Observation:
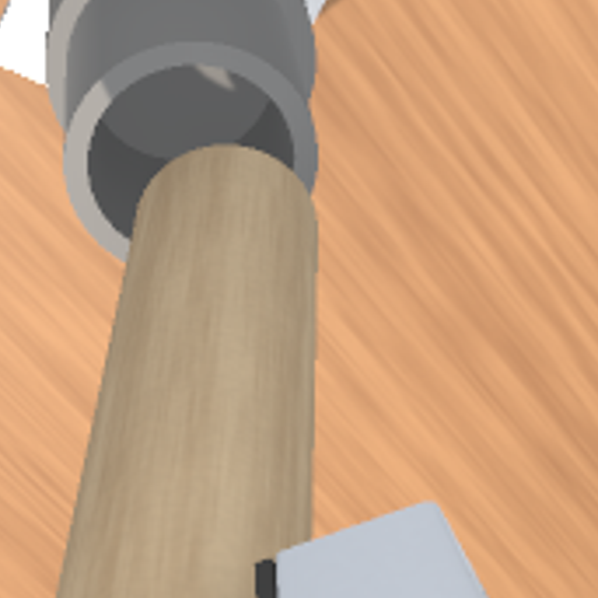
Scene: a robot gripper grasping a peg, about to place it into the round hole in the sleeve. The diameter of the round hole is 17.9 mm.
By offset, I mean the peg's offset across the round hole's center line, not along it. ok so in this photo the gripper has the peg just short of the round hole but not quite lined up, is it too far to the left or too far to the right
too far to the right

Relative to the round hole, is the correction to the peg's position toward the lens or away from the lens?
Toward the lens

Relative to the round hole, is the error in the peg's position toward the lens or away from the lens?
Away from the lens

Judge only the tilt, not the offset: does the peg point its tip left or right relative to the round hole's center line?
Right

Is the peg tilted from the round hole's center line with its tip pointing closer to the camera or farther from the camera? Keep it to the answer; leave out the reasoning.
Farther
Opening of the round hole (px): [190, 164]
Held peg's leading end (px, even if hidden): [227, 221]
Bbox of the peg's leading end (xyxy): [160, 158, 294, 282]
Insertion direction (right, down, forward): [-0.02, -0.60, 0.80]
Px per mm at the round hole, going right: 11.6
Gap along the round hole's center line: 0.8 mm
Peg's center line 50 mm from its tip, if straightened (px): [273, 567]
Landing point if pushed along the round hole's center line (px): [226, 217]
